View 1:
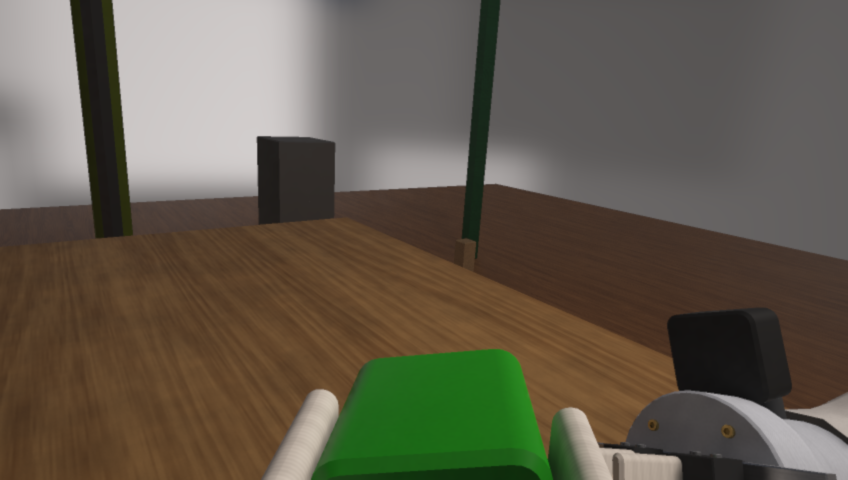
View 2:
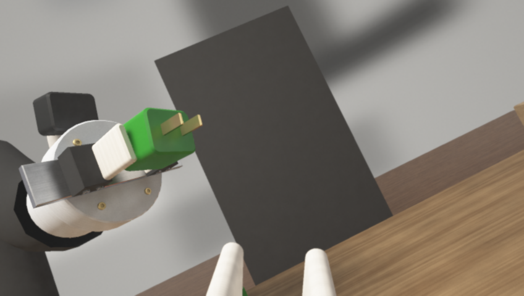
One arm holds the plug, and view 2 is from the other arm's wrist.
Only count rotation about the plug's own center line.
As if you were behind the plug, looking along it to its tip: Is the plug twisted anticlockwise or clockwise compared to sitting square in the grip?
anticlockwise
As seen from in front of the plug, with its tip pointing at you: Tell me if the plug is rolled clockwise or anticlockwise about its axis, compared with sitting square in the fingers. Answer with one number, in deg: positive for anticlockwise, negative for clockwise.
-9
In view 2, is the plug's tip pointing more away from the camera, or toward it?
toward
